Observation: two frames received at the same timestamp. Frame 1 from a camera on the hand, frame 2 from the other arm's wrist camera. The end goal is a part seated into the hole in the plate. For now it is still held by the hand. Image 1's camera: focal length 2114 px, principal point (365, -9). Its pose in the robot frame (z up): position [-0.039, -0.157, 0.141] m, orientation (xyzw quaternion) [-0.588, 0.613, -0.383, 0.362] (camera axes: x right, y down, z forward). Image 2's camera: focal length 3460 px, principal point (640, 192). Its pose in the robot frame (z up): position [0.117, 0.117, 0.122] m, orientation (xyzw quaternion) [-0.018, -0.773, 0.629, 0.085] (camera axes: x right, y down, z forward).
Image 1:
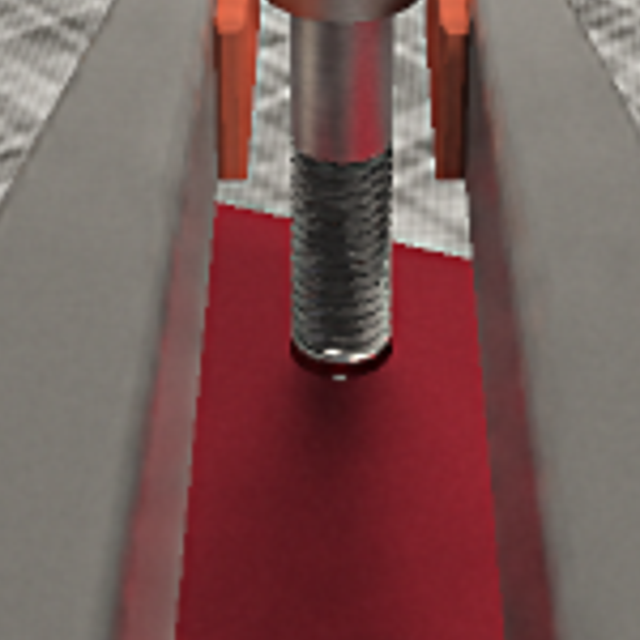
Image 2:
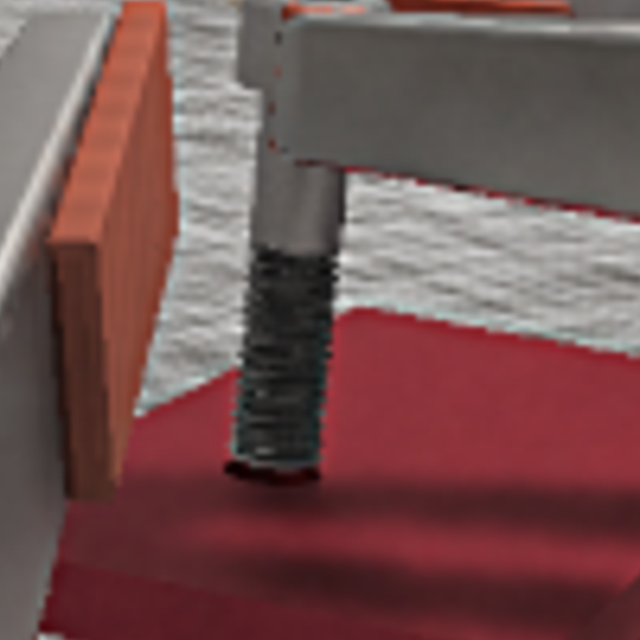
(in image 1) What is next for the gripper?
It's lined up and straight, so slide it straight in.
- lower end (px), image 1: (340, 336)
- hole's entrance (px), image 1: (340, 347)
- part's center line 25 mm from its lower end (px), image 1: (342, 62)
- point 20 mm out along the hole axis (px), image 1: (341, 132)
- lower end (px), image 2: (274, 458)
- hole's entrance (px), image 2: (272, 471)
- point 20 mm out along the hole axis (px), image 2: (294, 238)
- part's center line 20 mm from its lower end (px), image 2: (296, 224)
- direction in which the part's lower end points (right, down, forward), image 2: [-0.11, 0.98, 0.19]
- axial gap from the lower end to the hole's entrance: 1.1 mm
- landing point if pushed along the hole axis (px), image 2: (273, 471)
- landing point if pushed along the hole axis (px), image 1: (340, 348)
